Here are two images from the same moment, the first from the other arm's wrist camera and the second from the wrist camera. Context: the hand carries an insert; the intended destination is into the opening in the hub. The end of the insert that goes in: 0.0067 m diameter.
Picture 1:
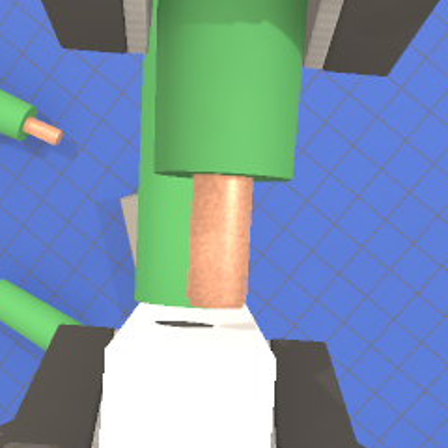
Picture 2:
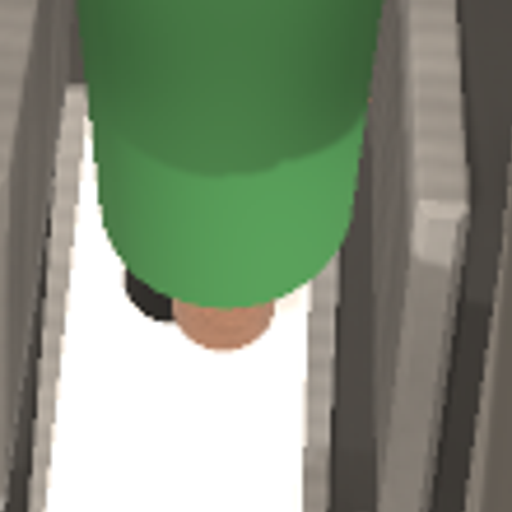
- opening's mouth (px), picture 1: (184, 324)
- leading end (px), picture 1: (216, 306)
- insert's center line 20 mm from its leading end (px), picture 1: (225, 127)
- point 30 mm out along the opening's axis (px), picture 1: (202, 63)
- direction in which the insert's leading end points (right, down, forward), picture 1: [-0.05, 1.00, 0.03]
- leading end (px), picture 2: (223, 311)
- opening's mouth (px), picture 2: (174, 276)
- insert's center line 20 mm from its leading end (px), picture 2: (227, 145)
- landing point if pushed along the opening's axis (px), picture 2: (222, 330)
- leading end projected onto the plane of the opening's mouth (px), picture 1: (214, 329)
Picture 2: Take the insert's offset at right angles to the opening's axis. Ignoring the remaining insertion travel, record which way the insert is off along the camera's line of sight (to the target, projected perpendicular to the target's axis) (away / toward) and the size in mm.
Toward, 3.9 mm
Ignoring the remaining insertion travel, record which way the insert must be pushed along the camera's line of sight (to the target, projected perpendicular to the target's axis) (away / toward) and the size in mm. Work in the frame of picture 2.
Away, 3.9 mm
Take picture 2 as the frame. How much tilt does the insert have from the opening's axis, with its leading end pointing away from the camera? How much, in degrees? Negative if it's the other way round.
-0.6
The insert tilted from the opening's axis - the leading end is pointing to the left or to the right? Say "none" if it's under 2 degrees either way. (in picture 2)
none
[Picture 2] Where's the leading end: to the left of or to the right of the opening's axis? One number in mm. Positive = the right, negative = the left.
3.3
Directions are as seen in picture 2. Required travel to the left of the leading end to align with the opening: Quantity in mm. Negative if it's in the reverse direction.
3.3
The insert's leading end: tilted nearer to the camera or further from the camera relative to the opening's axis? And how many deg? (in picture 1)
0.5 degrees nearer
